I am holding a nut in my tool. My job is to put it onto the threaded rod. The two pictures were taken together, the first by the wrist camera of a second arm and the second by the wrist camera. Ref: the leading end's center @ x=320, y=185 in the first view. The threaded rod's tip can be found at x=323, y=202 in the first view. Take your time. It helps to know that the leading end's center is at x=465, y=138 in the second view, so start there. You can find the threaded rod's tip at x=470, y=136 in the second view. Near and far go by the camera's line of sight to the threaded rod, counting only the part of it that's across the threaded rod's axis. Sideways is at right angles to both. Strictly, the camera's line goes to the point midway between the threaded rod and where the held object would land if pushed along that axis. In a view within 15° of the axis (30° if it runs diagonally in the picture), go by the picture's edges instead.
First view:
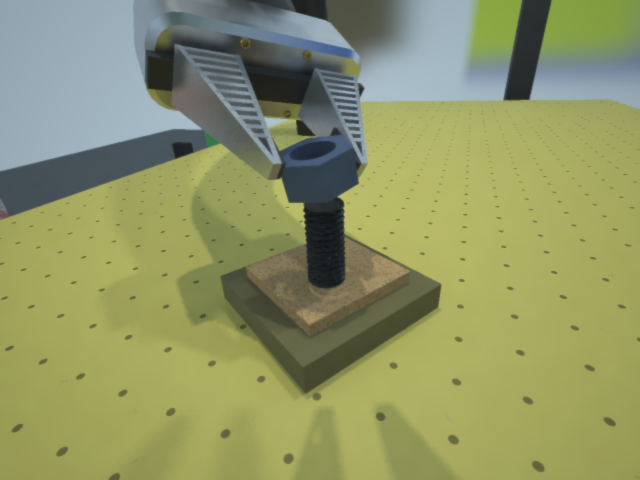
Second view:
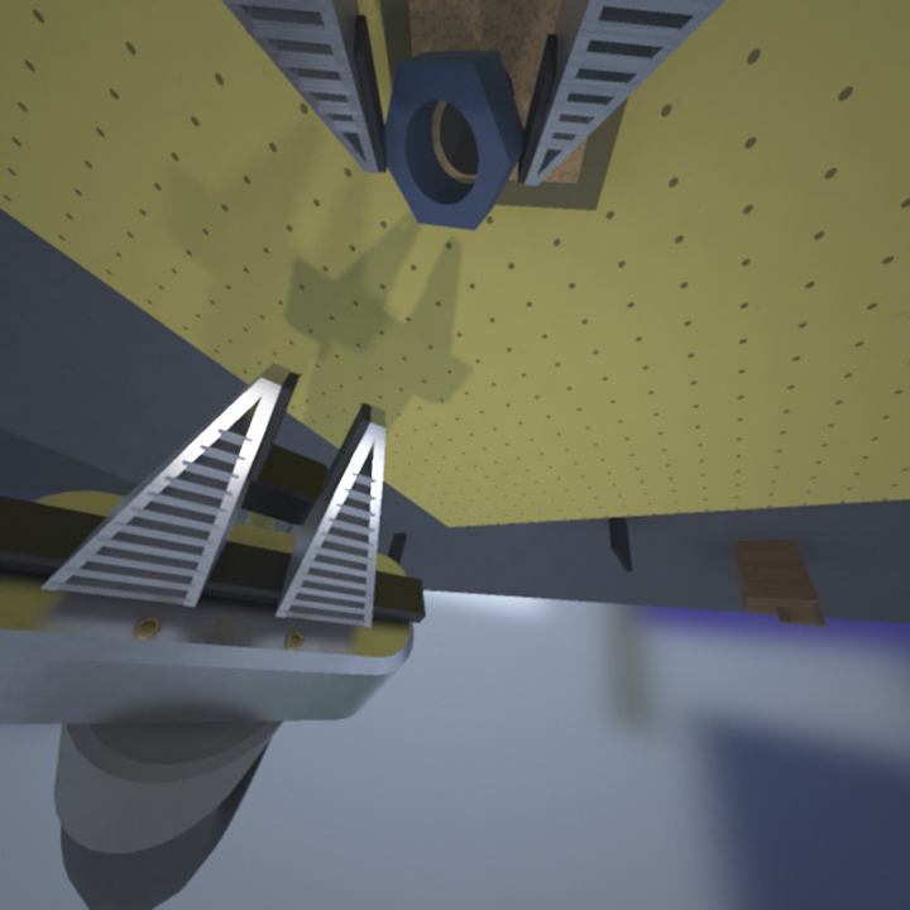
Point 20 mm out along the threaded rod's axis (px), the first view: x=321, y=159
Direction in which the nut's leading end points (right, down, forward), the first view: [0.21, 0.80, 0.56]
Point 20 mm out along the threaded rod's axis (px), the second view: x=458, y=159
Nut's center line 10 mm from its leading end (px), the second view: x=451, y=149
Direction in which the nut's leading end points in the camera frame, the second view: [0.38, -0.78, 0.51]
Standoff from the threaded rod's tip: 7.9 mm
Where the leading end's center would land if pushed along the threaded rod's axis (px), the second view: x=469, y=130
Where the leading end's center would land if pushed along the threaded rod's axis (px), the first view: x=321, y=201
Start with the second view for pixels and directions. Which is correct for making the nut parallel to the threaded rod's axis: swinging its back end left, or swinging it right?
Right
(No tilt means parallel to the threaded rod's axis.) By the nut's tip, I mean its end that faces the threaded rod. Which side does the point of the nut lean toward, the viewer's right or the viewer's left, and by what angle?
The viewer's right, 9.7°
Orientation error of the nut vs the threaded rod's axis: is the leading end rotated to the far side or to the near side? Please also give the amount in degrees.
7.0° to the near side
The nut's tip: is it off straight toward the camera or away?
Toward, by 7.0°.
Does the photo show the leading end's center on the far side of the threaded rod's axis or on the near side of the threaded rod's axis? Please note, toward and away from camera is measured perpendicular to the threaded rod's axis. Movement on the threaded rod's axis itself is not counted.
Near side
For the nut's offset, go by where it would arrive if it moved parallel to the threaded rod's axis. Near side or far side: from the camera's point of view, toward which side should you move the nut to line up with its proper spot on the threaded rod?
Far side
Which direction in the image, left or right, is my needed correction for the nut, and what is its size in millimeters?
Right, 1.0 mm
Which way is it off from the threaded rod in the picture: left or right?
Left
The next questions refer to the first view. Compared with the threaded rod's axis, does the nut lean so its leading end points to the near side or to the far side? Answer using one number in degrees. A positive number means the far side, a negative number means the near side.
7.2
